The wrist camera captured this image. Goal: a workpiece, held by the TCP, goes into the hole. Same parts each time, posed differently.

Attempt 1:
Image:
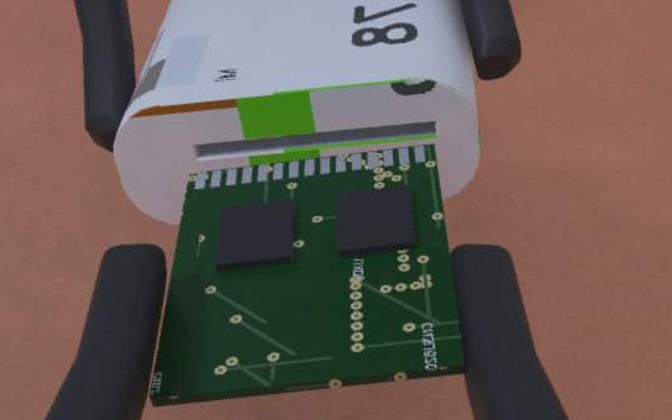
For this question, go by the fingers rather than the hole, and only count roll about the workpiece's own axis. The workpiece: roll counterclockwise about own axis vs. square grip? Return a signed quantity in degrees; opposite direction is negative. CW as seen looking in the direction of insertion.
9

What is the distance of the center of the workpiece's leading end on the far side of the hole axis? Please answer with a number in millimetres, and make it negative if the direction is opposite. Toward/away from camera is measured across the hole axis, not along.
-0.1

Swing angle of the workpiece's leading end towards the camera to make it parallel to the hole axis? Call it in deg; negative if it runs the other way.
-1
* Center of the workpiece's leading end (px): (311, 162)

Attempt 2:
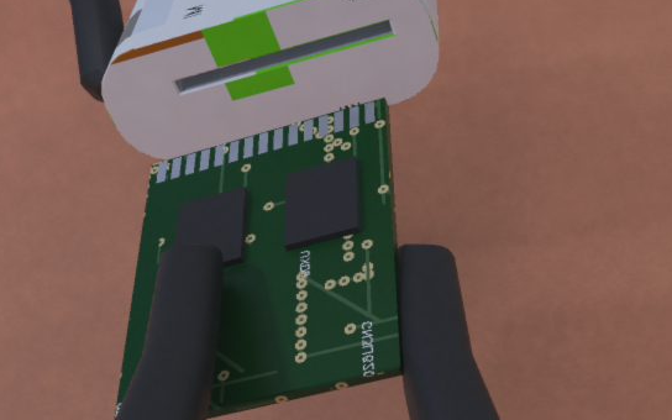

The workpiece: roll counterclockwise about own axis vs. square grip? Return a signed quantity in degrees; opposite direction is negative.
22

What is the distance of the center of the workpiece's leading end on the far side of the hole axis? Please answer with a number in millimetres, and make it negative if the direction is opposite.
-0.1

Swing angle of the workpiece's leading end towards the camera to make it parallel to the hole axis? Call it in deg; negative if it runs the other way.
-10
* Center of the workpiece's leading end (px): (267, 135)

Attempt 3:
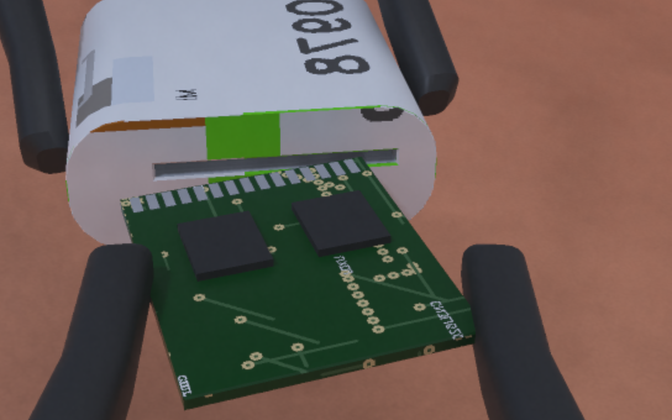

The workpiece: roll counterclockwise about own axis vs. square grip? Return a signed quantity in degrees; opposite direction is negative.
2

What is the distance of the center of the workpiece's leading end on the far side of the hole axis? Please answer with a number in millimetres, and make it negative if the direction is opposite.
-0.8
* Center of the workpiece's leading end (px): (244, 182)

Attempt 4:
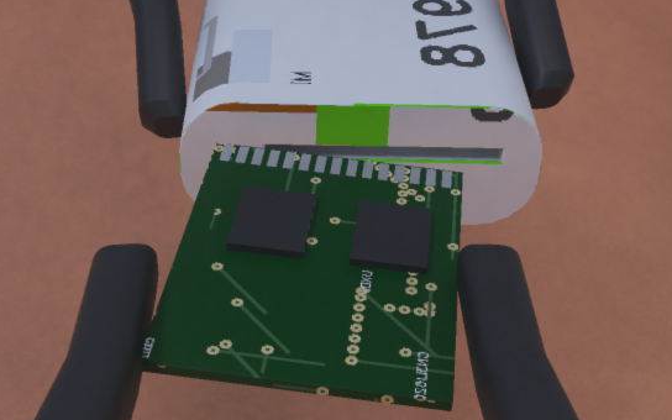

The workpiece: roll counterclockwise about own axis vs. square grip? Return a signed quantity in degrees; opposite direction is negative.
-3

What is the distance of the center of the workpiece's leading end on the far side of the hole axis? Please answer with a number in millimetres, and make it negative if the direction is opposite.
-3.8
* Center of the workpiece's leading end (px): (338, 161)

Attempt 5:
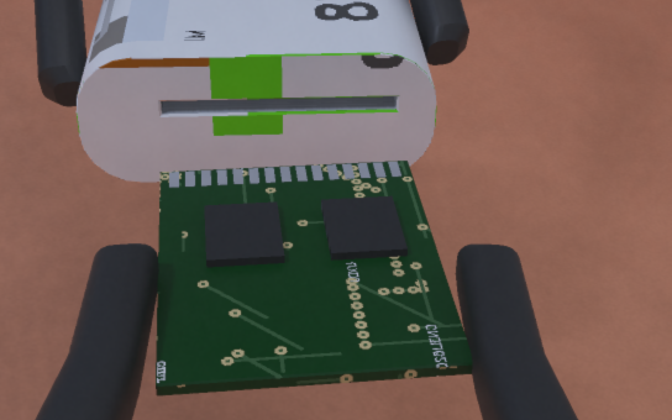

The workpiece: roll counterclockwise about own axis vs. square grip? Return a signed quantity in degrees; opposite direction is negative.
0

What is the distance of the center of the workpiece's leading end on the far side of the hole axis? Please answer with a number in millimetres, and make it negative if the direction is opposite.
2.7

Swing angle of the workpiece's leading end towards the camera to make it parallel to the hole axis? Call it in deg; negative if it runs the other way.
0
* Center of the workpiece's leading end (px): (285, 170)

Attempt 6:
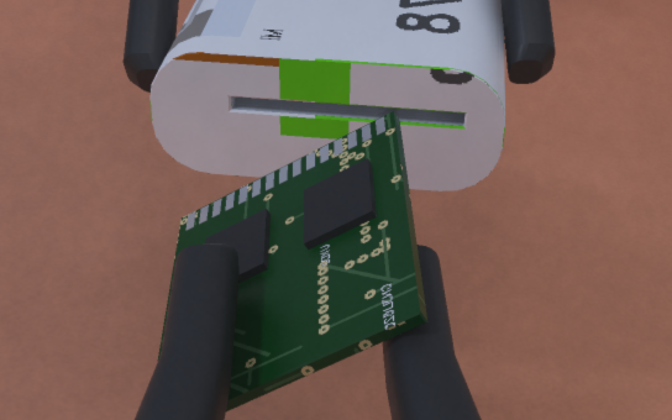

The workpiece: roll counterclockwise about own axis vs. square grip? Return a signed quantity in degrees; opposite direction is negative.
31

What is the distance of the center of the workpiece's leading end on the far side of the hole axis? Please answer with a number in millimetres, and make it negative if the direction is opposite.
3.1

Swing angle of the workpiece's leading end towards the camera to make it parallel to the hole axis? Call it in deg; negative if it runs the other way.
2
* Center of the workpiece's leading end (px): (287, 169)

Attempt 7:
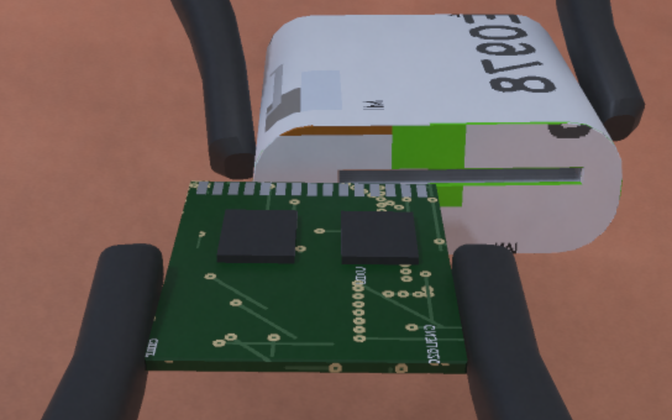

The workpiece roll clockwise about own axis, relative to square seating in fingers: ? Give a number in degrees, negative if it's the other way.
0
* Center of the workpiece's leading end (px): (313, 187)

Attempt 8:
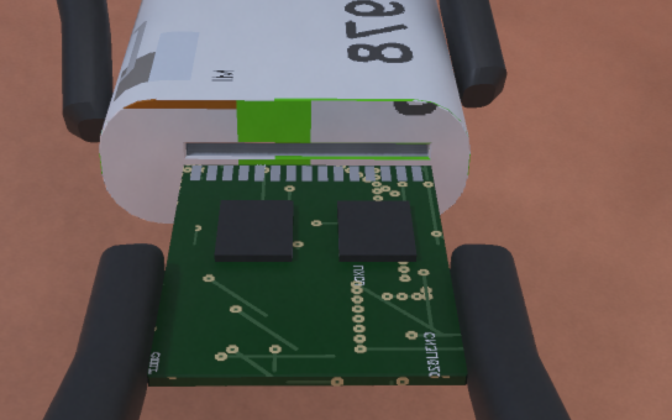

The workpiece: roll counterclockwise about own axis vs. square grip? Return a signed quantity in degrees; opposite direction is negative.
0

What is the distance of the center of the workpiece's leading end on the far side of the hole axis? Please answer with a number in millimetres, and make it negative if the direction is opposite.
0.0

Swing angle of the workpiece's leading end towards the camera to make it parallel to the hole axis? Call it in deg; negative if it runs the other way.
0
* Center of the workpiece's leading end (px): (308, 169)
